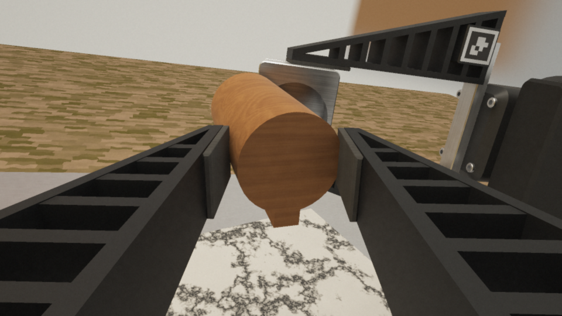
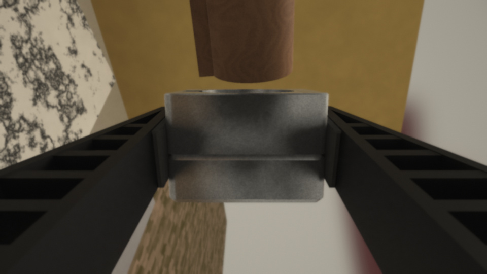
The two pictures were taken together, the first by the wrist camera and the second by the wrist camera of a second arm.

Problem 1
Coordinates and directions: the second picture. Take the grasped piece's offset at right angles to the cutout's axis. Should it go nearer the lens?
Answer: Yes

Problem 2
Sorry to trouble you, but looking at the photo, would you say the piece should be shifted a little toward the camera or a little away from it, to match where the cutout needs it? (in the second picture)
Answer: toward

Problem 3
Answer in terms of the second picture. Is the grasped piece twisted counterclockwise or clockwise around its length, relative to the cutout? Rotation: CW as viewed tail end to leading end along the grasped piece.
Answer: Counterclockwise

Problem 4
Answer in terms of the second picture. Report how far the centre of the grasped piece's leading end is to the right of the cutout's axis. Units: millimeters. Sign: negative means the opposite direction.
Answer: 2.2

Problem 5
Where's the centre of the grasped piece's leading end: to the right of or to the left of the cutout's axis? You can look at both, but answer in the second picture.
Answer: Right

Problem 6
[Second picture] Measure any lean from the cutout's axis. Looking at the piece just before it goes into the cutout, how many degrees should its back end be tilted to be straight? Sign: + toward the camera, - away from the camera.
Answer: -19°

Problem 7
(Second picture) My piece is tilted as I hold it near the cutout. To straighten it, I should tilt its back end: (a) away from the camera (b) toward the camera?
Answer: a

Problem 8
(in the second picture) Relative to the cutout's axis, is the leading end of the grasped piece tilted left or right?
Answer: Right

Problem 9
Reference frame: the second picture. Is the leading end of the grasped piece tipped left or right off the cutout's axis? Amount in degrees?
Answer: Right, 3 degrees
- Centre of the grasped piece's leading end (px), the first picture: (247, 109)
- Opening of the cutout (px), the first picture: (293, 117)
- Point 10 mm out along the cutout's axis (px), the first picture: (293, 122)
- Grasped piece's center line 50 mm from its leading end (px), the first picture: (282, 154)
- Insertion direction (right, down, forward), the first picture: [0.01, -0.32, 0.95]
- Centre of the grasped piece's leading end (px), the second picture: (252, 69)
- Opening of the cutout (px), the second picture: (246, 90)
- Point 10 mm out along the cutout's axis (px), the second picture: (246, 59)
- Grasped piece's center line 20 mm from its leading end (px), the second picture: (250, 14)
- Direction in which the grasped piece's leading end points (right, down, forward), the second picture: [0.05, 0.87, 0.49]
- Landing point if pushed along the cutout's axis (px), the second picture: (252, 88)
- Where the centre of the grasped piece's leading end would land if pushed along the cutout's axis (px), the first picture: (249, 106)

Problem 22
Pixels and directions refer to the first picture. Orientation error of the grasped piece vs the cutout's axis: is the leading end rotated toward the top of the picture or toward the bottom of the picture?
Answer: Up

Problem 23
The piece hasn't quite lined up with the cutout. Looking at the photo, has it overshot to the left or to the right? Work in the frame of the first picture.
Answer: It has overshot to the left.

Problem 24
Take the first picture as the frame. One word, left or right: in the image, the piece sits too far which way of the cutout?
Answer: left
